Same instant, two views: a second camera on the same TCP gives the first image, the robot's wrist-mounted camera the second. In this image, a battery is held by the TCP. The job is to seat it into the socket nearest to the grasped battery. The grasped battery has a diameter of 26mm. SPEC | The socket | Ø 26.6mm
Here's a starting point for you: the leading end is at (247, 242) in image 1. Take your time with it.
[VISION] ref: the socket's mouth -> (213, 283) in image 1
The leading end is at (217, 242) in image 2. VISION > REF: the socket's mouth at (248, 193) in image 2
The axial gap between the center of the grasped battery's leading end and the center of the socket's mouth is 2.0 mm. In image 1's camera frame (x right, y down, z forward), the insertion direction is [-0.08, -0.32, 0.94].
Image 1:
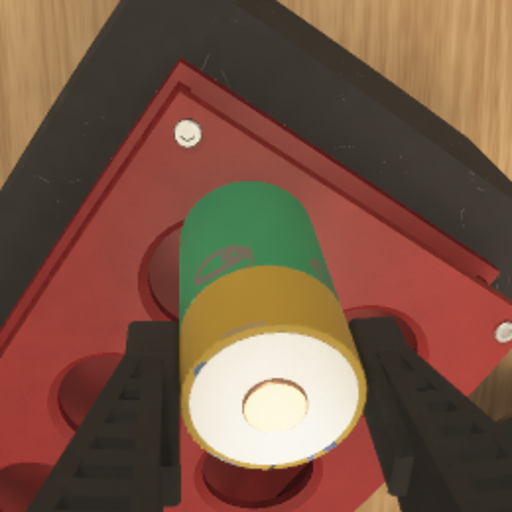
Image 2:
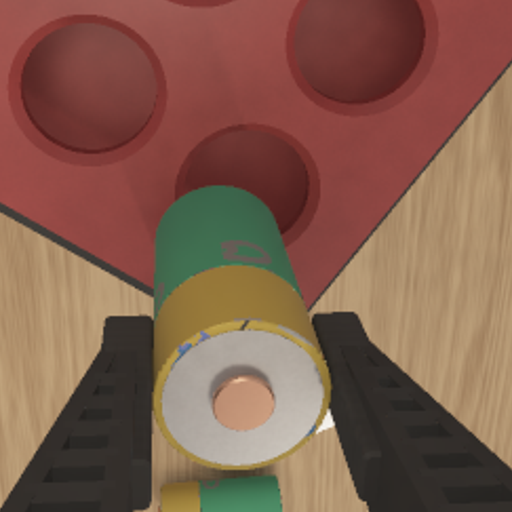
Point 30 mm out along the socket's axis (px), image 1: (220, 370)
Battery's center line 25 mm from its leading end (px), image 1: (258, 309)
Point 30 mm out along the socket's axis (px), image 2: (268, 263)
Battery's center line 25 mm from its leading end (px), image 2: (227, 306)
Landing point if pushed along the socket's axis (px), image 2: (216, 238)
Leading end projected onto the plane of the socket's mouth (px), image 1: (246, 237)
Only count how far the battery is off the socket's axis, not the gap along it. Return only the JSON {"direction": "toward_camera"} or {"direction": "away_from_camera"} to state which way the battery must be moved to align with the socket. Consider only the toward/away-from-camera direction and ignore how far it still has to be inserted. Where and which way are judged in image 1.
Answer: {"direction": "away_from_camera"}
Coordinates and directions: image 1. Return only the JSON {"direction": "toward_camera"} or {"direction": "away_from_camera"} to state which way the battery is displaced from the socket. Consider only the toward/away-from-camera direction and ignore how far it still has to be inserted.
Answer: {"direction": "toward_camera"}
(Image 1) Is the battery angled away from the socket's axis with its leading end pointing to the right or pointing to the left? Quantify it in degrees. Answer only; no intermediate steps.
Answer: 0°
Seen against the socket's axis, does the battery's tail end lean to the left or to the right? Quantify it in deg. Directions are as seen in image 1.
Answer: 0°
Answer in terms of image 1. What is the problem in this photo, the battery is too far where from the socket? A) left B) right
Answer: B
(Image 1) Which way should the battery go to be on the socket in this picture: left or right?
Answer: left
